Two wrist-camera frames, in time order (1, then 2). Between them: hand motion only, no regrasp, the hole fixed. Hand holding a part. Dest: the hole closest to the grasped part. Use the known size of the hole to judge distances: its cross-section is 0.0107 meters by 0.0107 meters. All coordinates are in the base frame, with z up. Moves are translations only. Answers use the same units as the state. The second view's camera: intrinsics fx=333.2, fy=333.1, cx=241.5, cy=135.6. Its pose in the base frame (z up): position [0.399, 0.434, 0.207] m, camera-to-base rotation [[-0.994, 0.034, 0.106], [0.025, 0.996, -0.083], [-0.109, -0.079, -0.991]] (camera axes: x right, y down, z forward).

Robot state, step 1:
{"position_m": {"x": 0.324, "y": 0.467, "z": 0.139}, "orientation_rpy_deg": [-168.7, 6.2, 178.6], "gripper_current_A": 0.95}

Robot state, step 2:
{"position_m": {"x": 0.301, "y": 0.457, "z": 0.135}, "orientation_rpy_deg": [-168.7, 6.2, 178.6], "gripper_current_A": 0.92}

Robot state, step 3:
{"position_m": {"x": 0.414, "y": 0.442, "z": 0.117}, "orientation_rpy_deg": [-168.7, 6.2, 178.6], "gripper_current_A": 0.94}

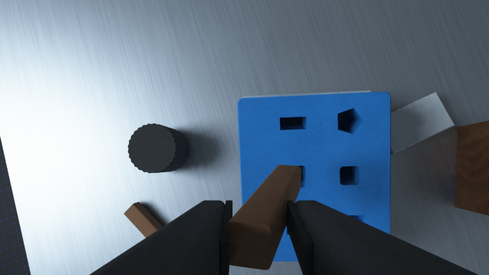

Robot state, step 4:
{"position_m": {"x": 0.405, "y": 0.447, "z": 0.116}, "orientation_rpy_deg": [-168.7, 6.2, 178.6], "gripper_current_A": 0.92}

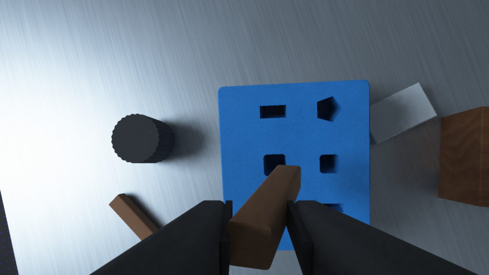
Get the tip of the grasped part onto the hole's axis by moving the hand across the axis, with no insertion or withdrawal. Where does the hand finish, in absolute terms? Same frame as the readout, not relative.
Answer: {"x": 0.410, "y": 0.448, "z": 0.116}
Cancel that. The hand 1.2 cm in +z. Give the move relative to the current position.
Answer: {"x": 0.000, "y": 0.000, "z": 0.012}
